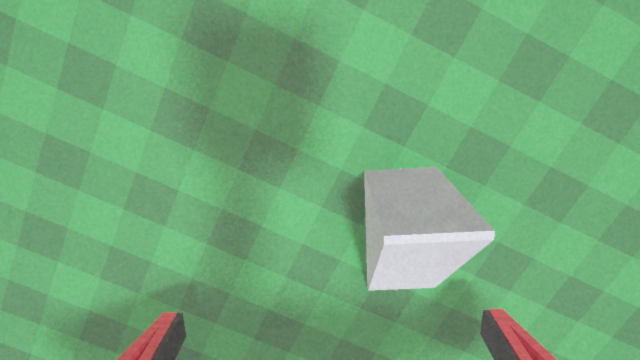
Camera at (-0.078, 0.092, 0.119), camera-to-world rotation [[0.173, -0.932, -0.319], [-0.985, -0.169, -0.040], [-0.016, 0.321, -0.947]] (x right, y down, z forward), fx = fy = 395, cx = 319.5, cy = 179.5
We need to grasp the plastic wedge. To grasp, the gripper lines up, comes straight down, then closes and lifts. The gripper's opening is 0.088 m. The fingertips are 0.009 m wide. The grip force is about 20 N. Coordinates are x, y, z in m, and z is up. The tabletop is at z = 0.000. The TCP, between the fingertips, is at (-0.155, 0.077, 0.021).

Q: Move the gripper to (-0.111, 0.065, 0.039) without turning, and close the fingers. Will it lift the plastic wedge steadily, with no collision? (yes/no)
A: yes

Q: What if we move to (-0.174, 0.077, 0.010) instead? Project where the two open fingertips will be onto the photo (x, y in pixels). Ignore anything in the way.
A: (192, 347) and (451, 345)

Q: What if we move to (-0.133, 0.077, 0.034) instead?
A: (173, 285) and (527, 281)

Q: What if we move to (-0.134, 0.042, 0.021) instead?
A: (309, 284) and (621, 280)

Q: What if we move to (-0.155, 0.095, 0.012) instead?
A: (138, 296) and (414, 293)

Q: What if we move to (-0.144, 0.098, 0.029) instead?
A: (100, 297) and (427, 293)
